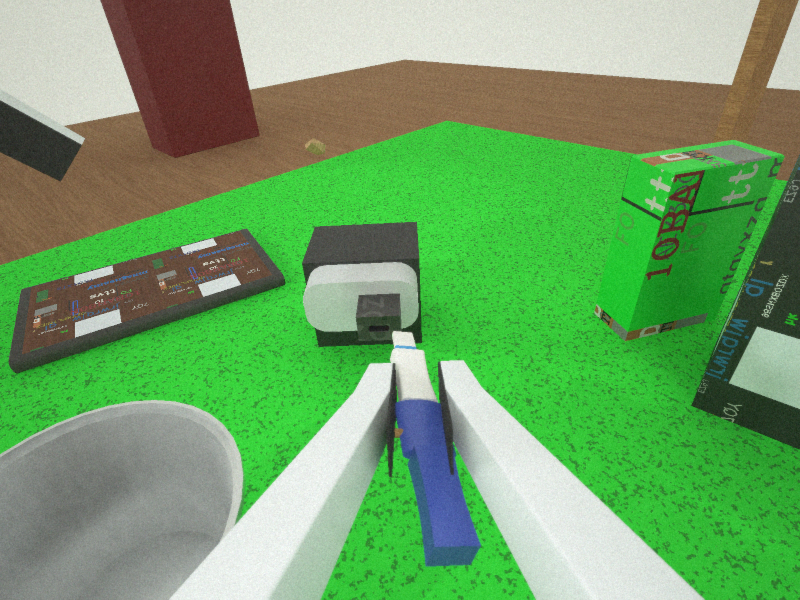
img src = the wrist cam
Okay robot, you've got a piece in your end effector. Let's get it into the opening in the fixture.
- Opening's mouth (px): (378, 328)
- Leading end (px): (402, 334)
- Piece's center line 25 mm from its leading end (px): (415, 392)
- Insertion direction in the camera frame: [0.00, -0.57, 0.82]
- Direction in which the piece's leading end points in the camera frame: [-0.14, -0.56, 0.82]
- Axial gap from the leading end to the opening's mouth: 15 mm
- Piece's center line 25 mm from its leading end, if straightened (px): (402, 393)
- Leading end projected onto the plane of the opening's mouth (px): (402, 305)
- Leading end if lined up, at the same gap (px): (377, 357)
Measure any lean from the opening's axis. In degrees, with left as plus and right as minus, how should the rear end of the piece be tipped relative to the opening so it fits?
+8°
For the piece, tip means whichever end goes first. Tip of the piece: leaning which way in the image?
Left
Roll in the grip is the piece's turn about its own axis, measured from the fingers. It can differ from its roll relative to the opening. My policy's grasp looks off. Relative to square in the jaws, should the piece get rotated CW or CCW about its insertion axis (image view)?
CCW
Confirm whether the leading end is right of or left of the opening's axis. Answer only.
Right
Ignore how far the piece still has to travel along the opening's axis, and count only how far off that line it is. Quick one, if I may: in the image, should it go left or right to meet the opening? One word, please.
left
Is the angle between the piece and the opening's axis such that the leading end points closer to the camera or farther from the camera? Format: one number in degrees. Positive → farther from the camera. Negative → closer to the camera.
1
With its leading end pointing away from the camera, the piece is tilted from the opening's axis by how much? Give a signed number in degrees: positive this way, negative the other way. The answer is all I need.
1
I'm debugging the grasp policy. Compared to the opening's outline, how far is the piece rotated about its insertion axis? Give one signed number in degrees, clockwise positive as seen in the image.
15°
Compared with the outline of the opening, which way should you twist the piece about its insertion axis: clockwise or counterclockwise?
Twist it counterclockwise.
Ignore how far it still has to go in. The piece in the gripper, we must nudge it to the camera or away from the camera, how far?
Away from the camera, 10 mm.
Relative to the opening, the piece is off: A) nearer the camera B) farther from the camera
A
